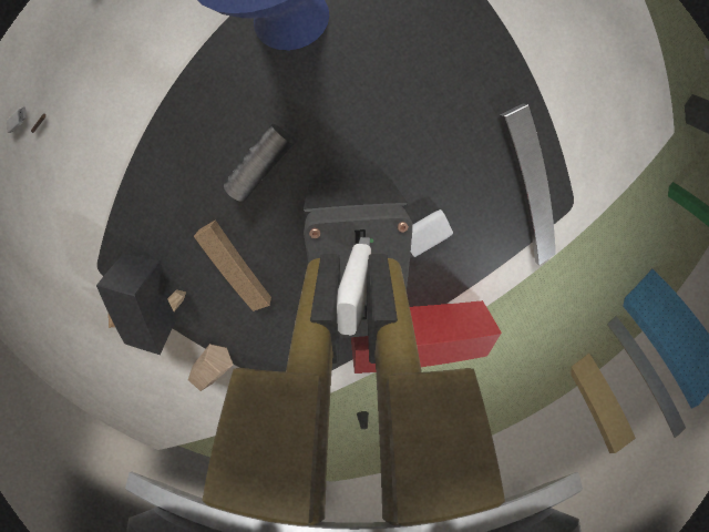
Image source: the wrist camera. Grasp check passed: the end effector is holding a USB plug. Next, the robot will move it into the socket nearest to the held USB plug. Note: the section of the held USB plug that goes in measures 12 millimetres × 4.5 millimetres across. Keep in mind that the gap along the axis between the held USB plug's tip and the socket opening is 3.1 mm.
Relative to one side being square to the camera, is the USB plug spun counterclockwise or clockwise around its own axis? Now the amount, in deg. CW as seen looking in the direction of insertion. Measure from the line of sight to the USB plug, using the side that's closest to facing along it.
Counterclockwise, 11 deg
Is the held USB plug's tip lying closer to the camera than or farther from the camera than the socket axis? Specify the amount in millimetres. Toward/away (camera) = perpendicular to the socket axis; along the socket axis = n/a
Farther, 3 mm
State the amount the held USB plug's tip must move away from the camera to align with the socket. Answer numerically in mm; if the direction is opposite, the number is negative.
-3
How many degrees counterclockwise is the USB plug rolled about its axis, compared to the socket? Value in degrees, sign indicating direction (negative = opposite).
-2
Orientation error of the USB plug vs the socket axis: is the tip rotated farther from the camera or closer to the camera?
Farther
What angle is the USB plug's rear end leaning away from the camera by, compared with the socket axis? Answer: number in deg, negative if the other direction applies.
-8
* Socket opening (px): (360, 241)
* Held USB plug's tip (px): (365, 249)
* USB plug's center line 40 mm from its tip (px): (351, 302)
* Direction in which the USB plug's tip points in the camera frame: [0.15, -0.51, 0.85]
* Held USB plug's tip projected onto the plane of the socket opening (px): (364, 245)
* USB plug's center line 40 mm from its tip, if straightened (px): (378, 310)
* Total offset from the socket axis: 3 mm
